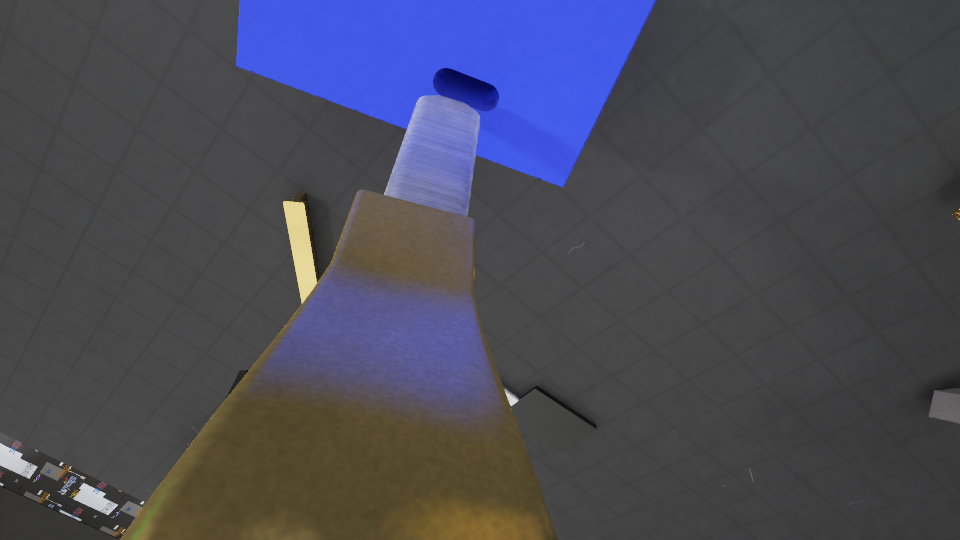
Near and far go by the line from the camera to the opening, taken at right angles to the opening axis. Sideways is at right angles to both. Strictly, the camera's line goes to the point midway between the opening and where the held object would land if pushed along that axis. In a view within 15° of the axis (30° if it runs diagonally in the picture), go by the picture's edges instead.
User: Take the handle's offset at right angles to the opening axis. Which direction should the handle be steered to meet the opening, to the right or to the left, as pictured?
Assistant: It should be steered to the right.

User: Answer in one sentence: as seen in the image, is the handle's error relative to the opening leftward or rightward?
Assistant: Its error is leftward.

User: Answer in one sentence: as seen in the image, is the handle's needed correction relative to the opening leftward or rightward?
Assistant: Its needed correction is rightward.

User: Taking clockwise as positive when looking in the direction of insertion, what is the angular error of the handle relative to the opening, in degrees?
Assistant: -2°

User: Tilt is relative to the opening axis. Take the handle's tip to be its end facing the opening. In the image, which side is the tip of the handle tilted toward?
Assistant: Left

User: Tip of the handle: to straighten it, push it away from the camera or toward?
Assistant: Away

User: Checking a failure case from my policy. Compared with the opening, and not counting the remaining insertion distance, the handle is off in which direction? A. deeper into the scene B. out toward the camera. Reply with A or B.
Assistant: A

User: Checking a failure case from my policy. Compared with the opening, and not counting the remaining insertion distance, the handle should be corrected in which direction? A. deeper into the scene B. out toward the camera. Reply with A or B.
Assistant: B

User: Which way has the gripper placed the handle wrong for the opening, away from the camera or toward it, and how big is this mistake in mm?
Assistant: Away from the camera, 3 mm.
